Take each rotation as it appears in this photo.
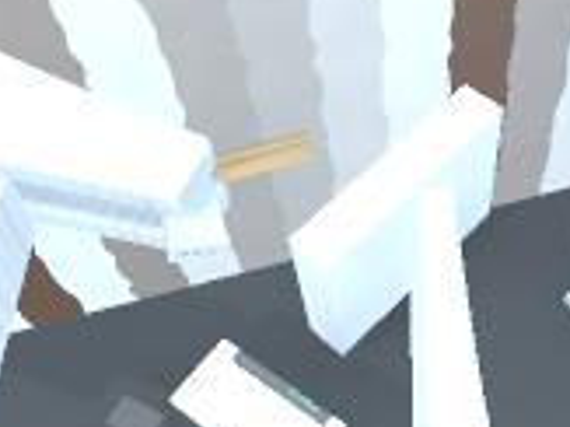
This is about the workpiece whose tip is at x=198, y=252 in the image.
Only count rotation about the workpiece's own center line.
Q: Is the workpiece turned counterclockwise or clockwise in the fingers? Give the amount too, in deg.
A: 18.3 degrees clockwise

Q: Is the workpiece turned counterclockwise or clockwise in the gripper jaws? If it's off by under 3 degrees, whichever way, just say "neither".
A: Clockwise
